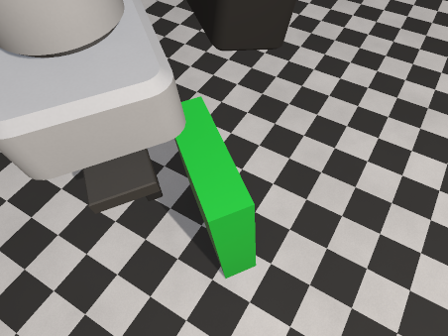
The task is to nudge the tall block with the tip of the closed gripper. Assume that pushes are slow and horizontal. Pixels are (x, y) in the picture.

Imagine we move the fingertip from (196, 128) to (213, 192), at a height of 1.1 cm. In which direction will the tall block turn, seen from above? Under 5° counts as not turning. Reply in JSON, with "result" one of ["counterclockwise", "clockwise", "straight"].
{"result": "straight"}

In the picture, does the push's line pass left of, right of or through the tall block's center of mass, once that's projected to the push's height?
Through it
